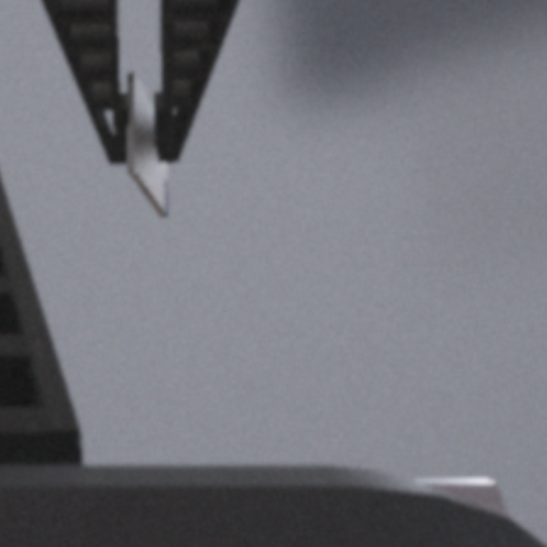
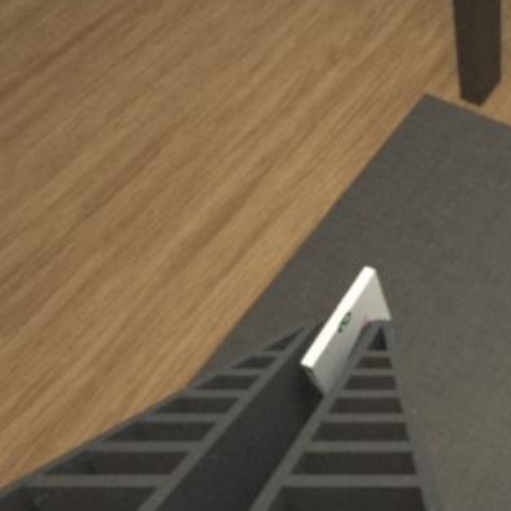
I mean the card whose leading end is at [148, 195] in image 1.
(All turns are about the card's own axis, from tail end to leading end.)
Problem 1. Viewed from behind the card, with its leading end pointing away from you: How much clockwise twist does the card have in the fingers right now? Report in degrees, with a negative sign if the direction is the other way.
22
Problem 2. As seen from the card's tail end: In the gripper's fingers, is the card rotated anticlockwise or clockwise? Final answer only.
clockwise
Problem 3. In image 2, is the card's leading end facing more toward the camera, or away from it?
away
